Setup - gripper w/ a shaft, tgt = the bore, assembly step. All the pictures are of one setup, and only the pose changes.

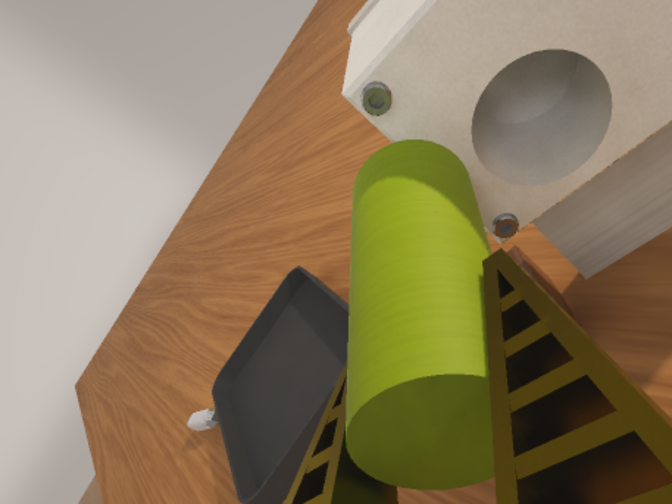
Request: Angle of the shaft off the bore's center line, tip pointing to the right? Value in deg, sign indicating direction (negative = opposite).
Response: -4
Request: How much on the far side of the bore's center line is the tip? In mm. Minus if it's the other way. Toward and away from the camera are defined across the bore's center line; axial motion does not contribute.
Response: 11
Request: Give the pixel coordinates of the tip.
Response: (412, 198)
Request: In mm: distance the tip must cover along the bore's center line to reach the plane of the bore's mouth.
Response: 1 mm

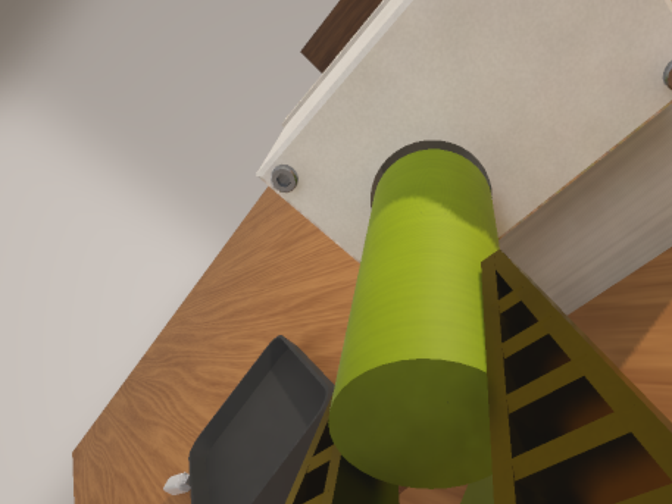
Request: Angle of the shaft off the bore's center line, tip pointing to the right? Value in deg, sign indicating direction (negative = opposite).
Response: 2
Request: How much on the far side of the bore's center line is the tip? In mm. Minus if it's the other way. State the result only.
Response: 0
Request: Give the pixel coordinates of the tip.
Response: (432, 208)
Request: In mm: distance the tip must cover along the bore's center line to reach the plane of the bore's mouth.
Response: 3 mm

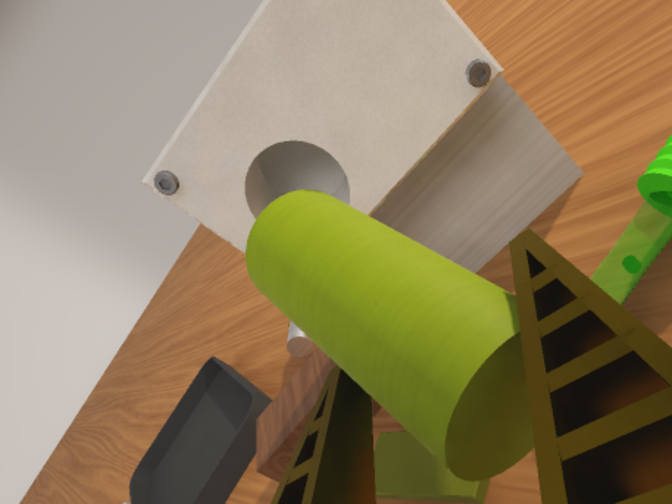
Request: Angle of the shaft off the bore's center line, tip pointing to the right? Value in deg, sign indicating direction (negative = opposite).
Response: -29
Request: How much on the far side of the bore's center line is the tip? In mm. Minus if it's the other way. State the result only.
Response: 0
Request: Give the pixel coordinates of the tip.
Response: (303, 249)
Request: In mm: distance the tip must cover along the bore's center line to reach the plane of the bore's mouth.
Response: 36 mm

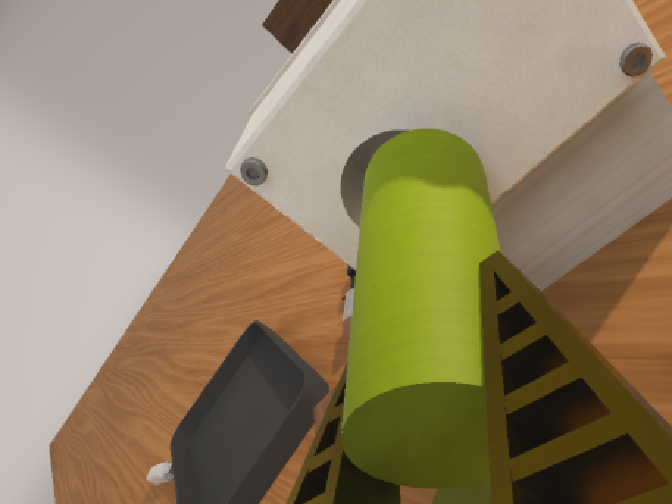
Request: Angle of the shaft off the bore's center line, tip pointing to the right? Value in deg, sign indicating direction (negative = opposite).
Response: 2
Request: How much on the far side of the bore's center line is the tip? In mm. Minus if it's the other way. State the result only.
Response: -4
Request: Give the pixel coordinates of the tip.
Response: (424, 187)
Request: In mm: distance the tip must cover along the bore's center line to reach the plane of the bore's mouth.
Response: 8 mm

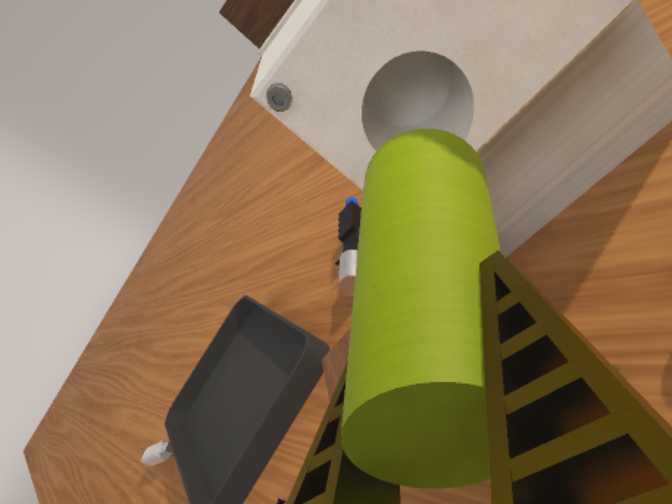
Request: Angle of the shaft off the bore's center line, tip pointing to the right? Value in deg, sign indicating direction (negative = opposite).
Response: 7
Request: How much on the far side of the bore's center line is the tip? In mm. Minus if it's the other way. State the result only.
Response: 7
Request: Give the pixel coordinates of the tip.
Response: (424, 187)
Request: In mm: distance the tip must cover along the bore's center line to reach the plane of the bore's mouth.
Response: 29 mm

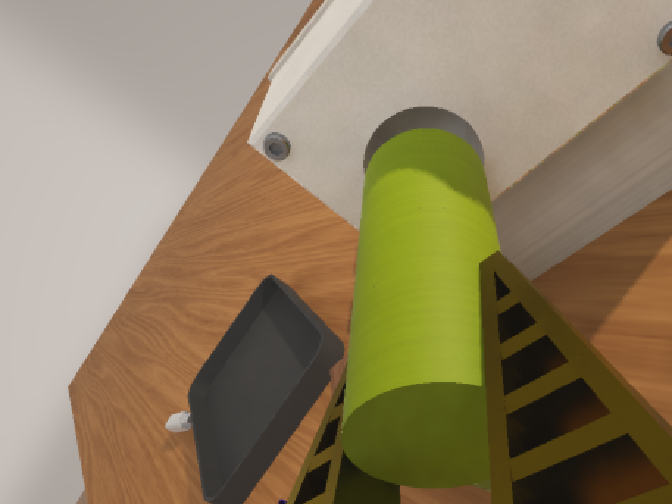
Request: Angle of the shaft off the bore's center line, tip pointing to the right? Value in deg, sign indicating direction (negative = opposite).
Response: 0
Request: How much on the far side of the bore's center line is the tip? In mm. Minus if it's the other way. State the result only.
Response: 0
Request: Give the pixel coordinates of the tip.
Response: (424, 187)
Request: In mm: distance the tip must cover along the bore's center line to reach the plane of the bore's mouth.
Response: 10 mm

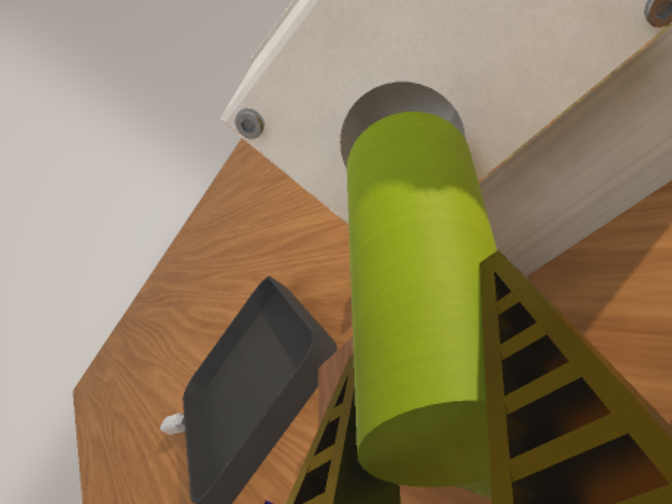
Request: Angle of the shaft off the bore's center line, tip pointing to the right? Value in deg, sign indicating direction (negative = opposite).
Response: -6
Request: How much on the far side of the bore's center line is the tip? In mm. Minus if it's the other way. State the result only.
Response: 2
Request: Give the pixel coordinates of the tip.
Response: (409, 171)
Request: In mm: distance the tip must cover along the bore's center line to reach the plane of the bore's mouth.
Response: 9 mm

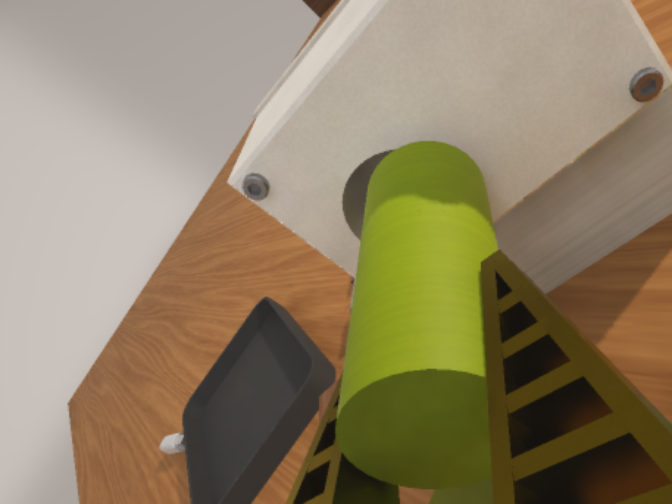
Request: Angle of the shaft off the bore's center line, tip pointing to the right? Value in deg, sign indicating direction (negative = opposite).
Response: 1
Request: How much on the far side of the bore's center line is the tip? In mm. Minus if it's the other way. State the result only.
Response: -4
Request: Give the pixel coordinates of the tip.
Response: (426, 199)
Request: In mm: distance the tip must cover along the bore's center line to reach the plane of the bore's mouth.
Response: 3 mm
